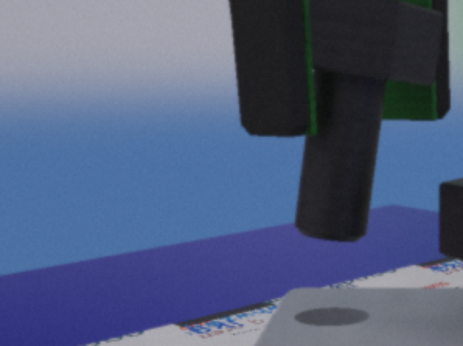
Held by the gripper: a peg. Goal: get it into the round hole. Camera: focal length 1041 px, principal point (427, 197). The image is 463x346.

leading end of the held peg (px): (329, 236)
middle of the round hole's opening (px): (332, 316)
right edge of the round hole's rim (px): (369, 315)
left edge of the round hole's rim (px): (294, 317)
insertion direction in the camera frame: [0.00, 0.99, 0.13]
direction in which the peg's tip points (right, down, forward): [-0.14, 0.99, 0.10]

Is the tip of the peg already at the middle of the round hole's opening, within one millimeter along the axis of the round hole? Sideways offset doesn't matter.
no
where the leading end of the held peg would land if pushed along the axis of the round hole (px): (330, 311)

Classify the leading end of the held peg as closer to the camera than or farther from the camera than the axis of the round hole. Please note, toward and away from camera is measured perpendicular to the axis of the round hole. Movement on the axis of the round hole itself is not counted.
farther

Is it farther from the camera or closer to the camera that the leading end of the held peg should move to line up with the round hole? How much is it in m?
0.0031 m closer

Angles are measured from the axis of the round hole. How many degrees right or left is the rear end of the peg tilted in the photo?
8° right.

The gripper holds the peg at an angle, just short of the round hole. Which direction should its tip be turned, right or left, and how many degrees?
Right, 8 degrees
